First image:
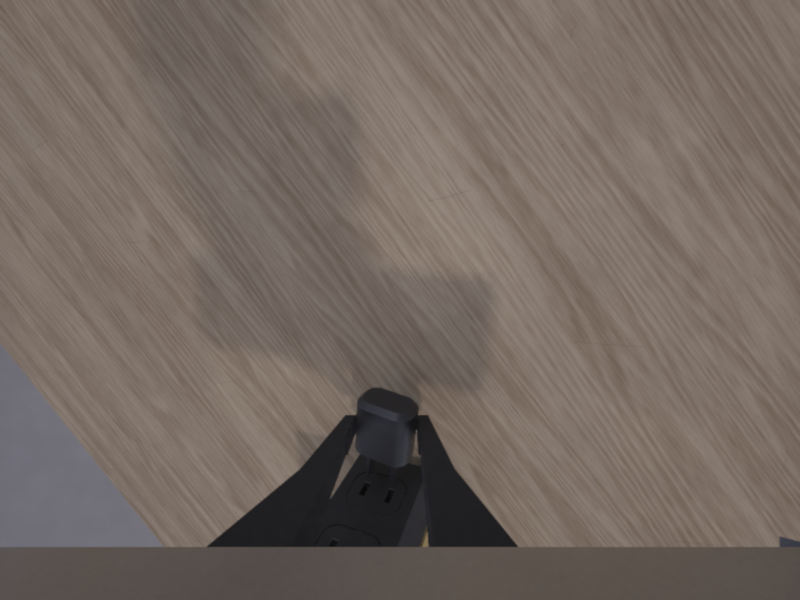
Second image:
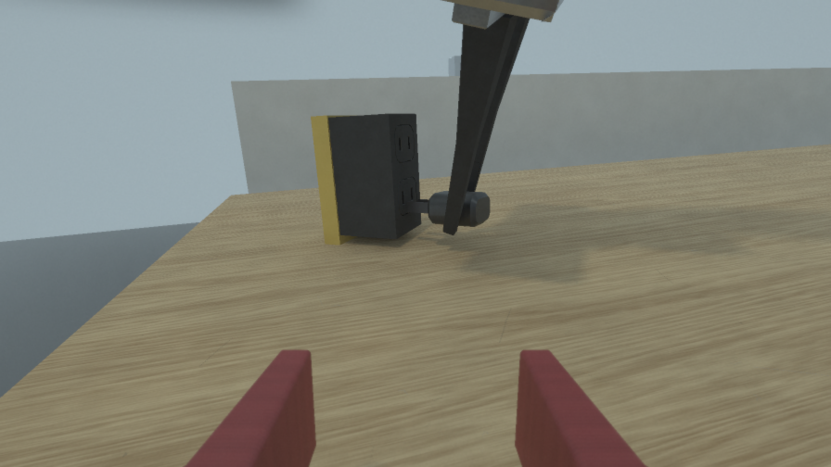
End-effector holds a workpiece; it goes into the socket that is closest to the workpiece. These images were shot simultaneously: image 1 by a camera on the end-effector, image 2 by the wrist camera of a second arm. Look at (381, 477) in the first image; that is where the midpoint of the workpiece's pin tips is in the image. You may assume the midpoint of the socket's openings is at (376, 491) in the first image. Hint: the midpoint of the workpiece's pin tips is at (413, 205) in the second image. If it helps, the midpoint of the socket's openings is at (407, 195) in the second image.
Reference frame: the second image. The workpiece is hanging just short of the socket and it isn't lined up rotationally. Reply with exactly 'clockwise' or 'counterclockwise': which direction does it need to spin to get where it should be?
counterclockwise
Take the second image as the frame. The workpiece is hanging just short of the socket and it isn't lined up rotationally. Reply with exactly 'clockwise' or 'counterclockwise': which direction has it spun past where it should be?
clockwise
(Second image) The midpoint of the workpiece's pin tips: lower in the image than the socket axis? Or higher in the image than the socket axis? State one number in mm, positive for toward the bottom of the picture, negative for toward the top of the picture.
5.8
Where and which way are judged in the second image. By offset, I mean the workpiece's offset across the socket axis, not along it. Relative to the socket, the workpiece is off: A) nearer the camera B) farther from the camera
B
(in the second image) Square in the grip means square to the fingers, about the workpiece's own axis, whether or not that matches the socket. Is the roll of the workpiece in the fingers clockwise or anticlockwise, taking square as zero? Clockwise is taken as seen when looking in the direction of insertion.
clockwise
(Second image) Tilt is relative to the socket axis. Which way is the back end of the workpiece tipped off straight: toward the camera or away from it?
The back end is tipped toward the camera.
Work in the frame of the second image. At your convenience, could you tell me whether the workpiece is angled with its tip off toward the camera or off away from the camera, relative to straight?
Away
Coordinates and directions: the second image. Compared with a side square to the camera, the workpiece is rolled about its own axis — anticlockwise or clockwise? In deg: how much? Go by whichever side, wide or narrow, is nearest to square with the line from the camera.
anticlockwise, 9°
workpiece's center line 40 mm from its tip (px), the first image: (387, 409)
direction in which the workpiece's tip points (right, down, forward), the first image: [-0.09, 0.93, 0.34]
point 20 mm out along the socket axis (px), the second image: (438, 196)
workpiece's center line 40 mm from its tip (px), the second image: (474, 208)
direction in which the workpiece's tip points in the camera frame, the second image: [-0.87, -0.08, 0.49]
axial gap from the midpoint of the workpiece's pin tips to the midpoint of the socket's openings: 3.2 mm
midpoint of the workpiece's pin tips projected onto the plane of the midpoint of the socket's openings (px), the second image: (408, 205)
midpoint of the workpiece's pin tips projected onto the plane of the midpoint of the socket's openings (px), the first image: (381, 482)
